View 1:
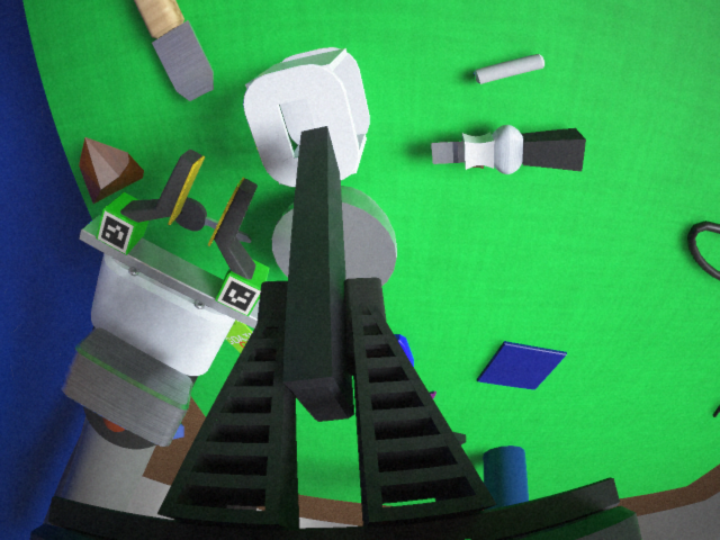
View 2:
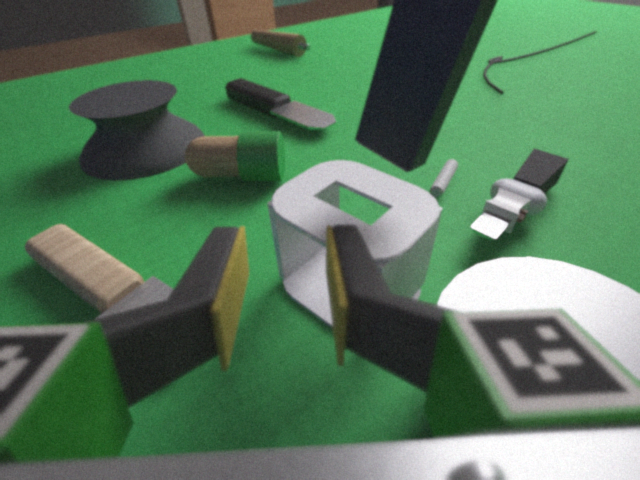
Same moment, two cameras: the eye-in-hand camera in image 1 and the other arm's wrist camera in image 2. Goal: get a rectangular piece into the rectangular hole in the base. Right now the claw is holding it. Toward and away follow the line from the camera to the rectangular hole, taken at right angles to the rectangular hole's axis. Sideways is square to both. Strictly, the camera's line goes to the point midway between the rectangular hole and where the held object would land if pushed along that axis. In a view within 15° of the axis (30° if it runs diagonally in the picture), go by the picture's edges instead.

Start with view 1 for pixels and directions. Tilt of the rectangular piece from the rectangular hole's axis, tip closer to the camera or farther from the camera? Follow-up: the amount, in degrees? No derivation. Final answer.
0 degrees
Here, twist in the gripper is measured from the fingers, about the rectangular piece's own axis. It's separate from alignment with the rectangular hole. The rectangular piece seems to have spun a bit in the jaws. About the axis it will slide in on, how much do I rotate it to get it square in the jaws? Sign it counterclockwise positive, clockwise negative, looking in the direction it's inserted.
-12°
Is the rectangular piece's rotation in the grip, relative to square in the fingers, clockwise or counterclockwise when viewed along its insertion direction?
Counterclockwise
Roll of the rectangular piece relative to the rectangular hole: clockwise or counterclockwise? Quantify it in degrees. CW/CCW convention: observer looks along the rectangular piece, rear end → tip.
2 degrees clockwise
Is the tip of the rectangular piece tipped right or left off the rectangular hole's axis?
left
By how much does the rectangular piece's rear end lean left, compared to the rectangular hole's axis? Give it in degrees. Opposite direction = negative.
-13
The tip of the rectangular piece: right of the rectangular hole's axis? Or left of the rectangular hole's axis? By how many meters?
0.011 m right
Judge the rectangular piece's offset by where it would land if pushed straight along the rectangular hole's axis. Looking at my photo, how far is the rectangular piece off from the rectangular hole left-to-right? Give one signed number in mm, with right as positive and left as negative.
+11 mm
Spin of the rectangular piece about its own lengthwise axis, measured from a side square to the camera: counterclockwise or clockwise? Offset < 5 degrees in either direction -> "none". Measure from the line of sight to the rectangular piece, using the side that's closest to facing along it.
counterclockwise
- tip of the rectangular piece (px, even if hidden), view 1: (321, 151)
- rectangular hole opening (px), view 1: (299, 129)
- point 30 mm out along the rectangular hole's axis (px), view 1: (275, 164)
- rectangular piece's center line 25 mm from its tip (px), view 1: (320, 195)
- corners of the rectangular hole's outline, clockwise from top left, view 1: (276, 104), (306, 98), (322, 153), (293, 158)
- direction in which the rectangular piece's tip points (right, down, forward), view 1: [-0.07, -0.75, 0.66]
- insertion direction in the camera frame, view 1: [0.13, -0.66, 0.74]
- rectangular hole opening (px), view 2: (352, 200)
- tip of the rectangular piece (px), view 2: (388, 155)
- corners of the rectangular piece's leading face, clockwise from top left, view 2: (358, 144), (371, 139), (418, 166), (406, 172)
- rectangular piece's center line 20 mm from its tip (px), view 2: (412, 87)
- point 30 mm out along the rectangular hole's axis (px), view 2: (355, 107)
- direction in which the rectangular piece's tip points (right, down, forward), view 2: [-0.20, 0.74, 0.64]
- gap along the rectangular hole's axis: 0.013 m
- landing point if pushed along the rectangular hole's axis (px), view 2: (384, 192)
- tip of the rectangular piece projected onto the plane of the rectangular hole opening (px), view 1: (328, 137)
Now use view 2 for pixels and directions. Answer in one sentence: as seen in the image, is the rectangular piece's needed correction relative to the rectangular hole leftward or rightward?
Its needed correction is leftward.
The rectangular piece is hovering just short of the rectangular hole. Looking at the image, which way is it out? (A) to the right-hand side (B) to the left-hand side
A
